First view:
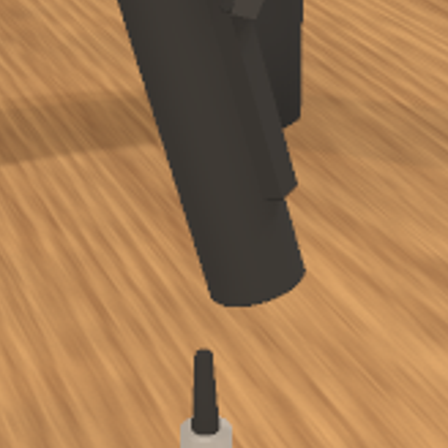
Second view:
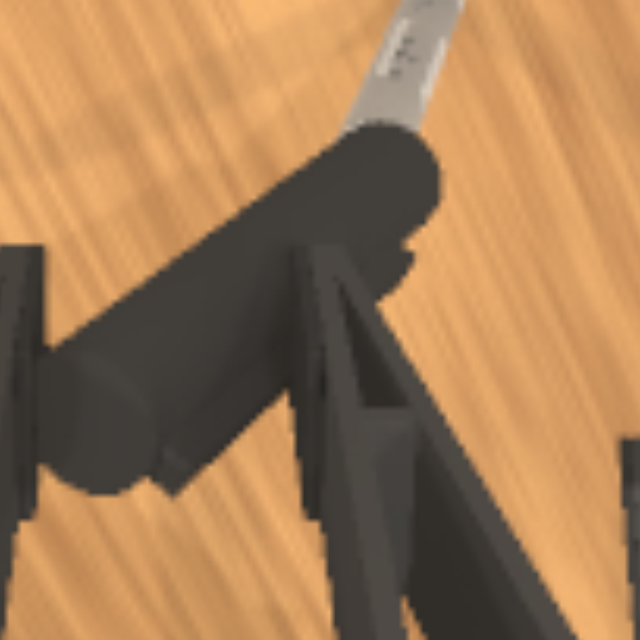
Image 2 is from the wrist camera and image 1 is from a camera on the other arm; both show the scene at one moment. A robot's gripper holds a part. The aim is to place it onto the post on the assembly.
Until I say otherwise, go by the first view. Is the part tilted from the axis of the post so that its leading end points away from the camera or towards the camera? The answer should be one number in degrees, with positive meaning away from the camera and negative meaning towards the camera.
-2

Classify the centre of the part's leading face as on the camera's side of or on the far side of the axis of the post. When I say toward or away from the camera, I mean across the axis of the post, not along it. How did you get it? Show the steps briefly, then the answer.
The first view: leading end at (258, 284), post at (203, 353)
The second view: leading end at (387, 177), post at (333, 246)
Let g be the gap along the axis, d the offset away from the first view's camera, and s the offset to the right in the first view
s ≈ 6.2 mm
In the first view it looks 7.7 mm out along the axis: 0.87 g + 0.49 d - 0.01 s = 7.7
In the second view it looks -7.8 mm out along the axis: 0.41 g - 0.83 d - 0.37 s = -7.8
Solving: g = 4.1 mm, d = 8.6 mm
So: far side
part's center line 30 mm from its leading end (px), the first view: (184, 37)
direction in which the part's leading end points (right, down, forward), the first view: [0.30, 0.85, 0.43]
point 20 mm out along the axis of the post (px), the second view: (298, 332)
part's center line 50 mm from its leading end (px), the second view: (126, 389)
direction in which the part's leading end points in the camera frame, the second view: [0.47, -0.32, 0.82]
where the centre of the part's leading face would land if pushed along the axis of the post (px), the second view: (392, 162)
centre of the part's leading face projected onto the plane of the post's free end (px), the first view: (258, 315)

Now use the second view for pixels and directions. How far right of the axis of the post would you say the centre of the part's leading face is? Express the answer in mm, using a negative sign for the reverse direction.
+2.4
